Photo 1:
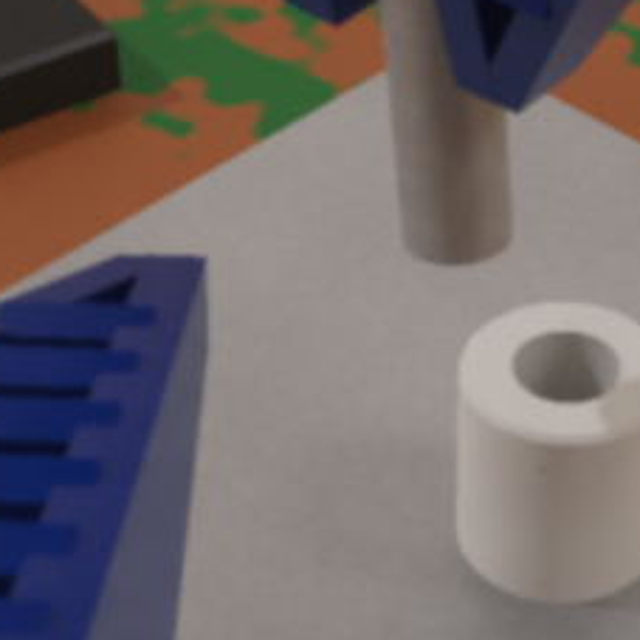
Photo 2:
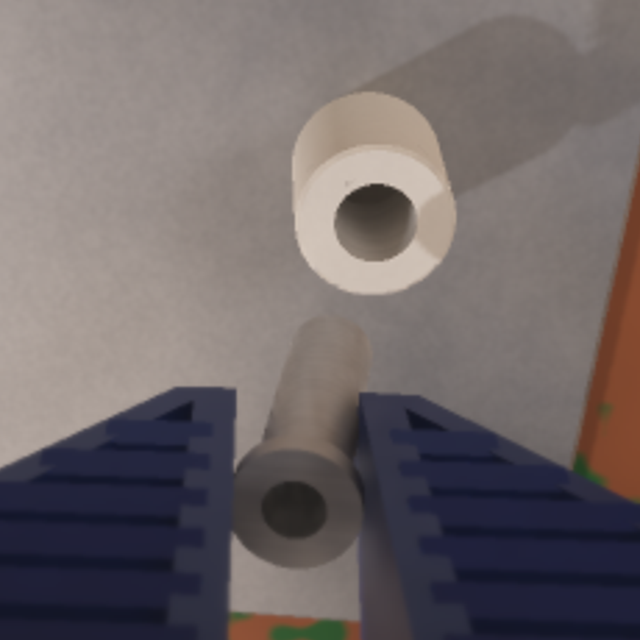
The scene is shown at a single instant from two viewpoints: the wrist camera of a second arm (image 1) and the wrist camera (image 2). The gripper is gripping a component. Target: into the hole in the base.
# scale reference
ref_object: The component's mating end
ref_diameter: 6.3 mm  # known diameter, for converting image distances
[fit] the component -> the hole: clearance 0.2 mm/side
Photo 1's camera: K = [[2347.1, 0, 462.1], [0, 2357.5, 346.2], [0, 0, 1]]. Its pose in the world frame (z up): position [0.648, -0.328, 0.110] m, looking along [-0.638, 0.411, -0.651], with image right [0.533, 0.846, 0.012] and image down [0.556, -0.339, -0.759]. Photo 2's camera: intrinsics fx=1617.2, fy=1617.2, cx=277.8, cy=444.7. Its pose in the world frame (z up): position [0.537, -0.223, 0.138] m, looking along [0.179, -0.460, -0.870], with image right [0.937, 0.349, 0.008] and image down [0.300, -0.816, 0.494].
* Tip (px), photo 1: [457, 235]
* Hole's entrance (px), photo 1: [566, 366]
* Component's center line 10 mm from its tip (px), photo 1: [445, 76]
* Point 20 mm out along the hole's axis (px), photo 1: [581, 89]
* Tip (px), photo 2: [330, 353]
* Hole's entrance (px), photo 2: [375, 223]
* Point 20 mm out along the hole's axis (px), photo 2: [393, 331]
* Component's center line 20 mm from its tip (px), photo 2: [301, 478]
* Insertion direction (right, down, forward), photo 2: [-0.01, -0.49, 0.87]
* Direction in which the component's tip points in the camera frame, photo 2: [0.12, -0.45, 0.88]
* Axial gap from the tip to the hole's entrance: 12 mm
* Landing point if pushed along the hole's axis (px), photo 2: [325, 290]
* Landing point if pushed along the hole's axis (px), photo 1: [455, 390]

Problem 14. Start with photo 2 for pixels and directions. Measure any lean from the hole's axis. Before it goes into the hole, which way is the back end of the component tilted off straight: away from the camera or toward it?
The back end is tilted 3° toward the camera.

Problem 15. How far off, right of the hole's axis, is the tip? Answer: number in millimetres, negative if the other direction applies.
-5

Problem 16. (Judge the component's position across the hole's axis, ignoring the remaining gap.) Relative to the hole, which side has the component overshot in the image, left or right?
Left

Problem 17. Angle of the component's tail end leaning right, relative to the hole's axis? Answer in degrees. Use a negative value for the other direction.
-7

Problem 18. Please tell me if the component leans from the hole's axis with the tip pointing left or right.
Right

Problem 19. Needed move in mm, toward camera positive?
5 mm

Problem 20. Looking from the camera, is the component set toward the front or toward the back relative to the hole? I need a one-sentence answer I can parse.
It is set toward the back.

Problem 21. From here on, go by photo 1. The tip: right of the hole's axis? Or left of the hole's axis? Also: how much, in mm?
Left, 7 mm

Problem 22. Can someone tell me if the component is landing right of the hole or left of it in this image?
It's landing left of it.
